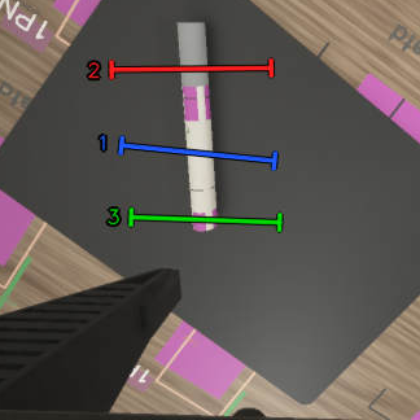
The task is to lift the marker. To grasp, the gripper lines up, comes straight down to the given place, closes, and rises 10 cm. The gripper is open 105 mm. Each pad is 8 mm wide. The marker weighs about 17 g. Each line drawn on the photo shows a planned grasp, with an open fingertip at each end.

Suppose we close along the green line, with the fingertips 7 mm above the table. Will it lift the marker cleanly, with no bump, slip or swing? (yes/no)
yes
